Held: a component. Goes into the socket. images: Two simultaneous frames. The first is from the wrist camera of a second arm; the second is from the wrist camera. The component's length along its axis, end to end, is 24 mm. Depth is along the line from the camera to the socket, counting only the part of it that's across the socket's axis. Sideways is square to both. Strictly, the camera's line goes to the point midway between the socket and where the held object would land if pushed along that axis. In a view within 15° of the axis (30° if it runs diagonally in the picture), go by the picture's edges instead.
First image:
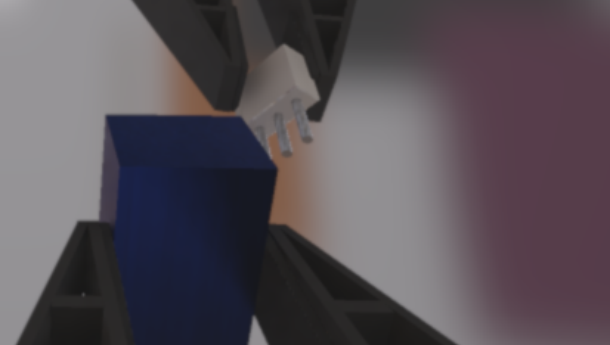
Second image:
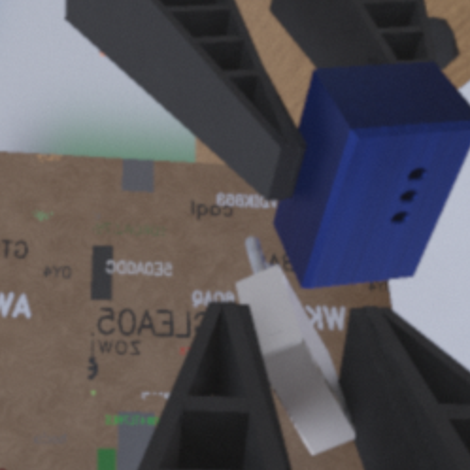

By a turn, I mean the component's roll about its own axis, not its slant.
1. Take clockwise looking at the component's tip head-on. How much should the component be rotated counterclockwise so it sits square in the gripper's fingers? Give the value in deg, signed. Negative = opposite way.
+31
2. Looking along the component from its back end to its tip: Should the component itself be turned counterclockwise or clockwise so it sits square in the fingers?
Clockwise
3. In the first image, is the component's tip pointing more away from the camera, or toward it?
Toward
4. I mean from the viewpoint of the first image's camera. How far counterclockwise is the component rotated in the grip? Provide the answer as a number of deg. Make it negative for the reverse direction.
-31
